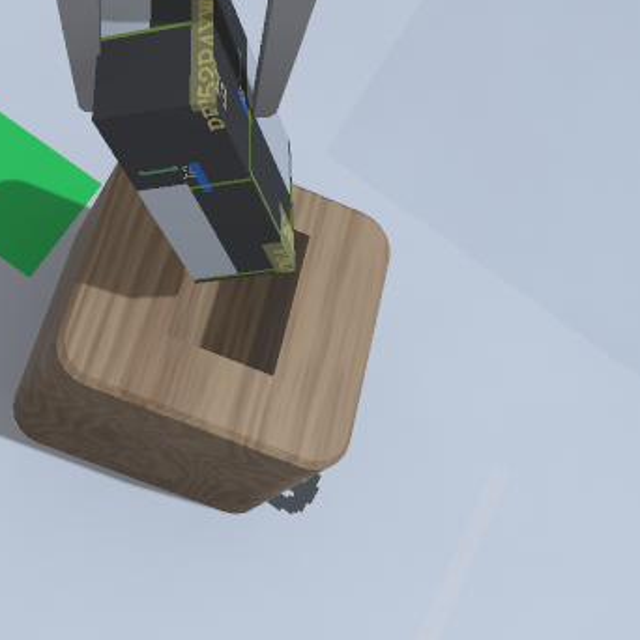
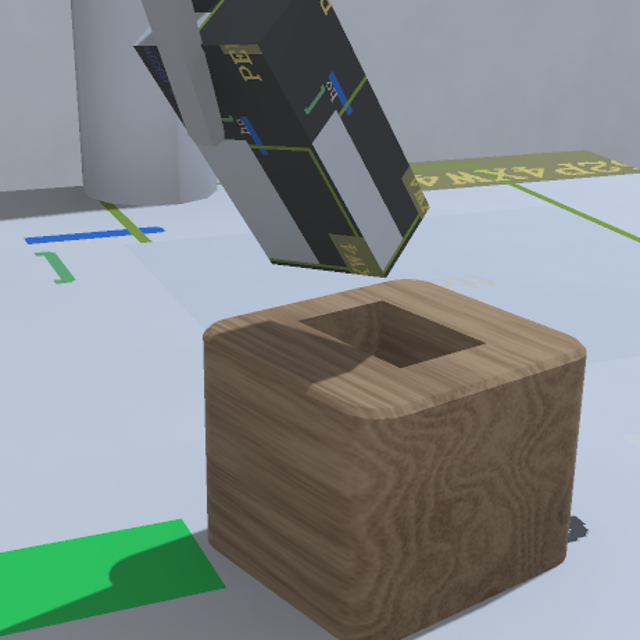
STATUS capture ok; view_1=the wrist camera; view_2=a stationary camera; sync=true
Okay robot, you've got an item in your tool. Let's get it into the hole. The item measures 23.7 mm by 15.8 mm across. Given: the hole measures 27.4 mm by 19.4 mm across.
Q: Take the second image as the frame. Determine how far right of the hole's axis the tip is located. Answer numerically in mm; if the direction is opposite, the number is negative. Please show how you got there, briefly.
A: Tip at [349, 236], hole at [390, 331]
Gap along the axis ≈ 17.2 mm
Pushed straight in, it lands at [347, 333]
Its miss has a component of 43.1 px left
Scale that way ≈ 5.83 px/mm
Offset = 43.1 / 5.83 = 7.4 mm
=> -7.4
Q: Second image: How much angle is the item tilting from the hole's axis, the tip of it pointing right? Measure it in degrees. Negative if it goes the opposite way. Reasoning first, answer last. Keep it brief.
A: Tip at [349, 236]
30 mm back along its center line: [270, 95]
If it were straight, that would be at [354, 50]
The difference has a component of 78.9 px left
At about 6.55 px/mm, that's 78.9 / 6.55 = 12.0 mm
Its rear end leans asin(12.0 / 30) = 24° that way, so its tip points right
=> +24
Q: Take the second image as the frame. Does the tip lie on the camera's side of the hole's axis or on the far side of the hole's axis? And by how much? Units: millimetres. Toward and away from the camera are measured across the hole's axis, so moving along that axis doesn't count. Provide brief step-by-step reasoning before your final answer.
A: The second image: tip at [349, 236], hole at [390, 331]
The first image: tip at [244, 211], hole at [240, 283]
Let g be the gap along the axis, d the offset away from the second image's camera, and s the offset to the right in the second image
s ≈ -7.4 mm
In the second image it looks 15.6 mm out along the axis: 0.94 g + 0.34 d + 0.01 s = 15.6
In the first image it looks 8.6 mm out along the axis: 0.47 g + 0.85 d - 0.23 s = 8.6
Solving: g = 17.2 mm, d = -1.4 mm
=> 1.4 mm to the camera's side
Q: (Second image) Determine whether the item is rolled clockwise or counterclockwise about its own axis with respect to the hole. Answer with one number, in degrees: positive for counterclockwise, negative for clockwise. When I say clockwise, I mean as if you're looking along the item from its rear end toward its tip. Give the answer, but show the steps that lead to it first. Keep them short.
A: Across its tip, its midline runs from [327, 270] to [371, 202]
Matched to the hole, that would run from [317, 268] to [381, 204]
So it's rolled about 16° counterclockwise
=> +16
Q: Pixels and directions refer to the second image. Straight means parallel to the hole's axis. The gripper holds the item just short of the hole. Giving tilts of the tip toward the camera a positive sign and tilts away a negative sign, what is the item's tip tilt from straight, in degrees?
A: -26°
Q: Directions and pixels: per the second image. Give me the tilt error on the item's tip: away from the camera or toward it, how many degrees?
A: Away from the camera, 26°
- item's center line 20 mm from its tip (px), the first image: [209, 143]
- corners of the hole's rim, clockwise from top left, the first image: [210, 194], [310, 235], [273, 376], [165, 334]
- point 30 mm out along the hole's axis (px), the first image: [306, 214]
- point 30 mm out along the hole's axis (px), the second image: [397, 159]
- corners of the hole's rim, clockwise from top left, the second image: [297, 320], [382, 300], [487, 343], [400, 368]
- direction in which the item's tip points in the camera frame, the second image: [0.37, 0.62, 0.69]
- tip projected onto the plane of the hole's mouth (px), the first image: [210, 250]
